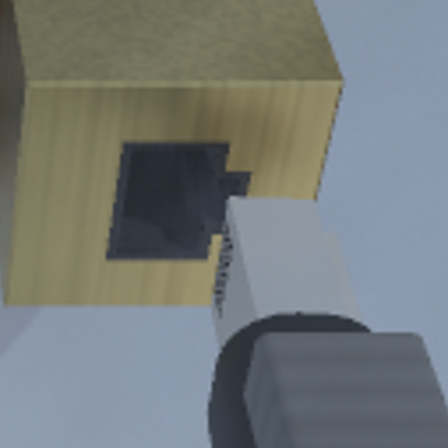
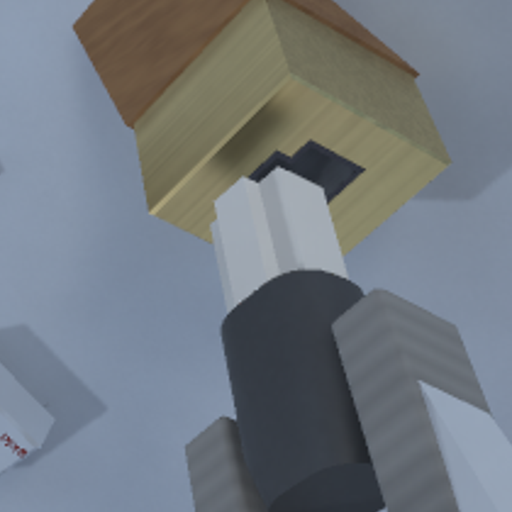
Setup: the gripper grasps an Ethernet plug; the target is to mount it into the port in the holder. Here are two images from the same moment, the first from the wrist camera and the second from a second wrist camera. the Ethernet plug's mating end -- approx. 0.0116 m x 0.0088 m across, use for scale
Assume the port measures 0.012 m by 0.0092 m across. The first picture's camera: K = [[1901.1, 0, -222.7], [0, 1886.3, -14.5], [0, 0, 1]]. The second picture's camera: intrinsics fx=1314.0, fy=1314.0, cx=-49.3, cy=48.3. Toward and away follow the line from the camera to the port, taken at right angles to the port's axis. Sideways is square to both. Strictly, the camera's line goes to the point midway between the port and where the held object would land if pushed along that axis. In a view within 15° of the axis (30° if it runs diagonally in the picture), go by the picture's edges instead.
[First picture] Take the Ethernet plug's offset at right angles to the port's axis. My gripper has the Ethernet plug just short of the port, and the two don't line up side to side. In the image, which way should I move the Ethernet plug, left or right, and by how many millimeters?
Left, 6.3 mm

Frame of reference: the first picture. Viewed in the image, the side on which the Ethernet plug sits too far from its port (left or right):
Right

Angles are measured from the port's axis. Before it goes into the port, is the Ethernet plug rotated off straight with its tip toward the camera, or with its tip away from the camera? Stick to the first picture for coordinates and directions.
It's rotated with its tip away from the camera.
